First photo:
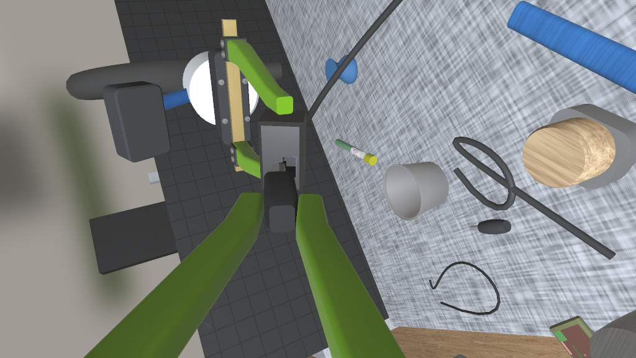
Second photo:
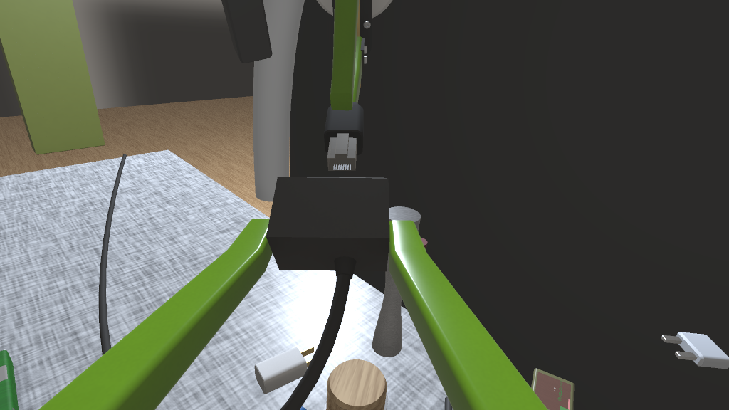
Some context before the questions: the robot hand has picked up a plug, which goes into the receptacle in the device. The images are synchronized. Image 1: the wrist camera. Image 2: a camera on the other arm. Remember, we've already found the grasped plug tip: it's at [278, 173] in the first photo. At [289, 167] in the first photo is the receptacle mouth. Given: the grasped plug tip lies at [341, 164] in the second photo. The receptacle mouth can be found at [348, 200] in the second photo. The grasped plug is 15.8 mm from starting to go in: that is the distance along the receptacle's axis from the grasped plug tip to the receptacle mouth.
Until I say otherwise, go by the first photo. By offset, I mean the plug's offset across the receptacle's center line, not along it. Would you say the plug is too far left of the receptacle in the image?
Yes
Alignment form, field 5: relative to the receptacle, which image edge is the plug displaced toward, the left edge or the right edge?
Left edge
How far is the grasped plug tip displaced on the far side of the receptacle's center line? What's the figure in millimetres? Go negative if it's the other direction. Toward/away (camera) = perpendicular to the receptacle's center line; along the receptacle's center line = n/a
-2
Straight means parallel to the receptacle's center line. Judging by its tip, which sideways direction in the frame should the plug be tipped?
Right
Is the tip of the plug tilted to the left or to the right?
The tip is tilted to the left.
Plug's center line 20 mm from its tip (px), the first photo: [279, 192]
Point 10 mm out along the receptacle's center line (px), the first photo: [287, 175]
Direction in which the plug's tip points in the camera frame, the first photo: [-0.14, -0.44, 0.89]
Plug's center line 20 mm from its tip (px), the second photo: [344, 137]
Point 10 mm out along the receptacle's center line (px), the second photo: [349, 181]
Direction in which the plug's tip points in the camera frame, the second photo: [-0.01, 0.70, -0.72]
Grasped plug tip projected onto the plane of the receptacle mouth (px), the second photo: [339, 194]
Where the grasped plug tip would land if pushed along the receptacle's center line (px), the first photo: [282, 161]
